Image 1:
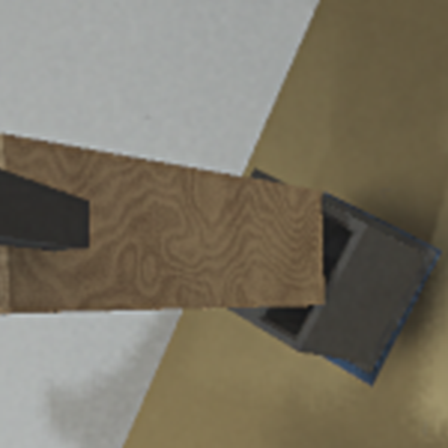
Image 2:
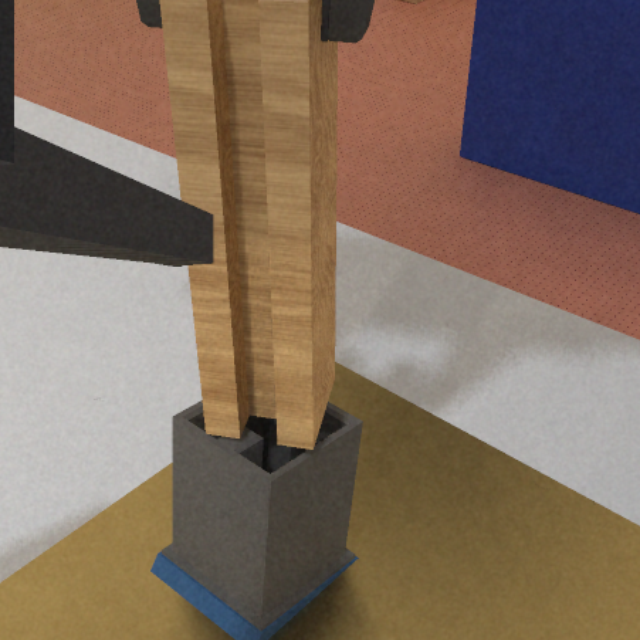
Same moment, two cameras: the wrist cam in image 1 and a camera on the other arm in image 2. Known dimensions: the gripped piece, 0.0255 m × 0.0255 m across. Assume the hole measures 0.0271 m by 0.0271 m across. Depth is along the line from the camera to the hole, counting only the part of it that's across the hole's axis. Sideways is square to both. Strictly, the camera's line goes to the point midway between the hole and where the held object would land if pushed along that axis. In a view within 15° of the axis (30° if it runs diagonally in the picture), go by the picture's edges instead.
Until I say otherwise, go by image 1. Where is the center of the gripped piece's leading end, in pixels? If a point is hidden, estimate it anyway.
[275, 251]
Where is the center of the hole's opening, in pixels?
[276, 258]
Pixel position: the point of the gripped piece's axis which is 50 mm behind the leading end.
[148, 243]
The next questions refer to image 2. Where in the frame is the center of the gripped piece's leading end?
[272, 409]
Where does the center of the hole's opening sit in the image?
[267, 419]
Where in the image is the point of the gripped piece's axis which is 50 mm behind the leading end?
[264, 230]
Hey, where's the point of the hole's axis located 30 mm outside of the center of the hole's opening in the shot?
[275, 311]
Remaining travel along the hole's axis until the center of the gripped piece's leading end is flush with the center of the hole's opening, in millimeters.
2.2 mm
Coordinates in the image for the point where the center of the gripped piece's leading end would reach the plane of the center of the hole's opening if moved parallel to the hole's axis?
[271, 416]
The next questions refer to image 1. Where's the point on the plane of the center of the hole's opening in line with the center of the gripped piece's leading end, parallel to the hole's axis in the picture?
[279, 252]
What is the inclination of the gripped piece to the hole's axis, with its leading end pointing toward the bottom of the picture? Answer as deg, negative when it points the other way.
-8
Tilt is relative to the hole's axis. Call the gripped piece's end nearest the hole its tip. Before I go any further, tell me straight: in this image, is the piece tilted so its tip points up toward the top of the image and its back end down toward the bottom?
Yes
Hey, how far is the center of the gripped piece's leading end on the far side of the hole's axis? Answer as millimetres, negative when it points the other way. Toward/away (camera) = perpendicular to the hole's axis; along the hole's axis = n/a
-0.2
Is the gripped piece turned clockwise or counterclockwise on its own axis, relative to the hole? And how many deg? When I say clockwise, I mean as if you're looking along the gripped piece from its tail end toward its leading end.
counterclockwise, 29°
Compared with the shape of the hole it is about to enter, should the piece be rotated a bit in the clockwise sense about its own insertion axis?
Yes
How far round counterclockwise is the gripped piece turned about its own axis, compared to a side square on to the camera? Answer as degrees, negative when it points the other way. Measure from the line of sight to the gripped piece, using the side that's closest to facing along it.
7
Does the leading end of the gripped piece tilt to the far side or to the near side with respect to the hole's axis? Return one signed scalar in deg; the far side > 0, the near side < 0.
-1
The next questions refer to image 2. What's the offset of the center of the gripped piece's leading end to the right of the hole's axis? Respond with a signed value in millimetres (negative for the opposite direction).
0.9
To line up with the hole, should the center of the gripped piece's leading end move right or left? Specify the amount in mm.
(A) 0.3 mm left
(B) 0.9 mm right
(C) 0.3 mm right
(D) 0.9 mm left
D
